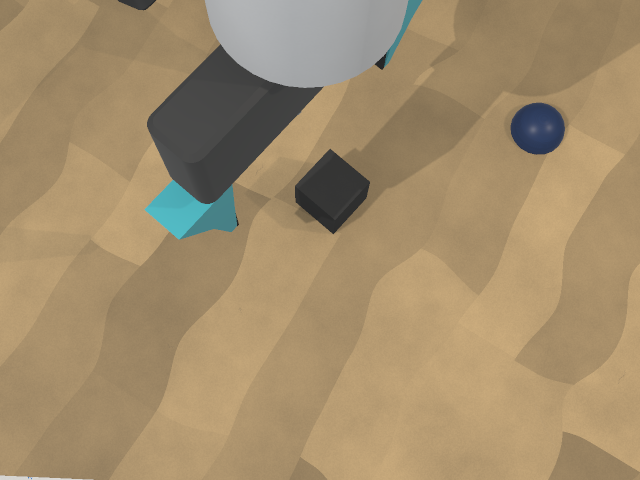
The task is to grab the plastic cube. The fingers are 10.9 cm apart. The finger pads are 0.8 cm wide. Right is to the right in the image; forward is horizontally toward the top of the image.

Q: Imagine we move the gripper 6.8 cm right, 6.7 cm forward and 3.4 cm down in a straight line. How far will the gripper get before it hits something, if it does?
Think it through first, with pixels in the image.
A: Path of the gripper's tip: (306, 140) to (428, 53)
Height above the table: 7.1 cm to 3.6 cm
Nothing is in the way.
Answer: All the way
